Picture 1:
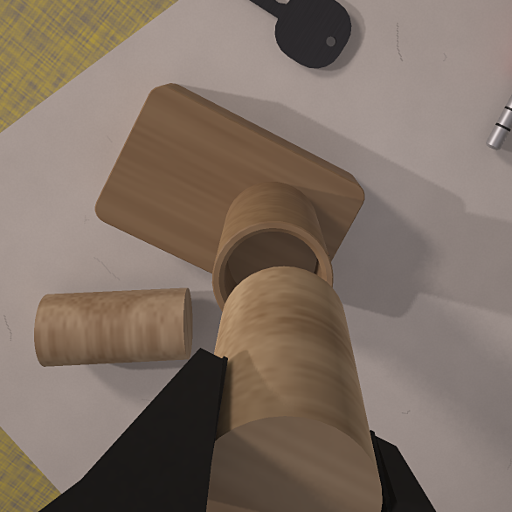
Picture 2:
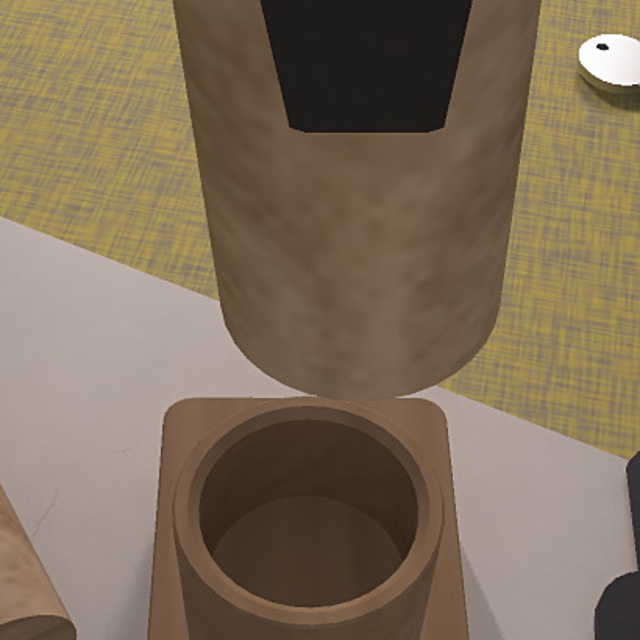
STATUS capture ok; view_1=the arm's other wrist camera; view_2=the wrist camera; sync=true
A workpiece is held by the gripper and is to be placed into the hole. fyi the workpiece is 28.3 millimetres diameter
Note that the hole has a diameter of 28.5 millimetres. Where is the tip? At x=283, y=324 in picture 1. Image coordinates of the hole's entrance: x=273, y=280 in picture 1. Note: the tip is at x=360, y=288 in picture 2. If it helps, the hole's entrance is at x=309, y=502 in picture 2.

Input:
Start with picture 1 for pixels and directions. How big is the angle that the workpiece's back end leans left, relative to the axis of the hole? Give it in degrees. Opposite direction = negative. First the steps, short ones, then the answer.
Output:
Tip at x=283, y=324
50 mm back along its center line: x=284, y=474
If it were straight, that would be at x=291, y=457
The difference has a component of 8.2 px left
At about 6.58 px/mm, that's 8.2 / 6.58 = 1.2 mm
Its back end leans asin(1.2 / 50) = 1° that way, so its tip points right
=> 1

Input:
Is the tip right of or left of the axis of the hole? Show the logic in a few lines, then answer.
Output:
Tip at x=283, y=324, hole at x=273, y=280
Gap along the axis ≈ 40.9 mm
Pushed straight in, it lands at x=280, y=267
Its miss has a component of 7.6 px right
Scale that way ≈ 3.47 px/mm
Offset = 7.6 / 3.47 = 2.2 mm
=> Right

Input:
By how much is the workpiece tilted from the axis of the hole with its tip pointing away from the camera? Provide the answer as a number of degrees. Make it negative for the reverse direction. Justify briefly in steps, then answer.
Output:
If it were straight, the workpiece would be seen about 23° from end-on
It's seen about 26° from end-on
Its back end leans 26 - 23 = 3° farther from the camera, so its tip points closer to the camera
=> -3

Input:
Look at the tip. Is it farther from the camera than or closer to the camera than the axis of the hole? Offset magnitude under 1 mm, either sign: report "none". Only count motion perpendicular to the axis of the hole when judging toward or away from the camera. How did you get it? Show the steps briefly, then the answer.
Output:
Picture 1: tip at x=283, y=324, hole at x=273, y=280
Picture 2: tip at x=360, y=288, hole at x=309, y=502
Let g be the gap along the axis, d the offset away from picture 1's camera, and s the offset to the right in picture 1
s ≈ 2.2 mm
In picture 1 it looks 10.0 mm out along the axis: 0.33 g + 0.94 d - 0.02 s = 10.0
In picture 2 it looks 21.7 mm out along the axis: 0.53 g - 0.45 d - 0.72 s = 21.7
Solving: g = 40.8 mm, d = -3.6 mm
=> Closer
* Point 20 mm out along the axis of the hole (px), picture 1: x=273, y=306
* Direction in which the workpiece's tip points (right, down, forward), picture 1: [-0.03, -0.24, 0.97]
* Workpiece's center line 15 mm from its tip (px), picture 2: x=359, y=177
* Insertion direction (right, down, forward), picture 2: [-0.07, 0.59, 0.80]
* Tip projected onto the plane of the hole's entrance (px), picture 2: x=343, y=503
